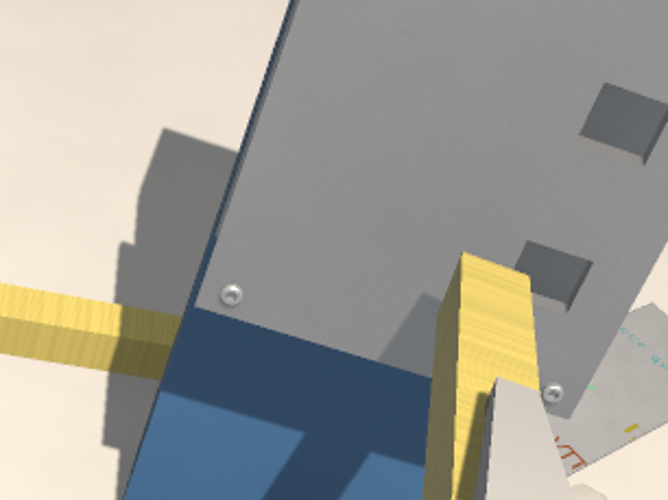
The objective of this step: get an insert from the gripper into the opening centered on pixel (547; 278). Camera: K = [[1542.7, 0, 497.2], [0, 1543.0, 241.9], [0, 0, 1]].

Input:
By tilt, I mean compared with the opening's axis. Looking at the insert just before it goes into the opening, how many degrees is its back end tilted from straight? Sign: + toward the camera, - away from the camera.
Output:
+18°
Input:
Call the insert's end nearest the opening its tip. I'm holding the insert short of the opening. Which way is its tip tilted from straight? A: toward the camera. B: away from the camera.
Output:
B
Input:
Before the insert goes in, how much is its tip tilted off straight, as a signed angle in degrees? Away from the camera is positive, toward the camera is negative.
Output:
+18°
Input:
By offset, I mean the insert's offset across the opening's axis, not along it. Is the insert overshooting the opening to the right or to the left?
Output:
left
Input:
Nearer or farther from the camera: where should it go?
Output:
farther
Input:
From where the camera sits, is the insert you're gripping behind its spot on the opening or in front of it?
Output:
In front
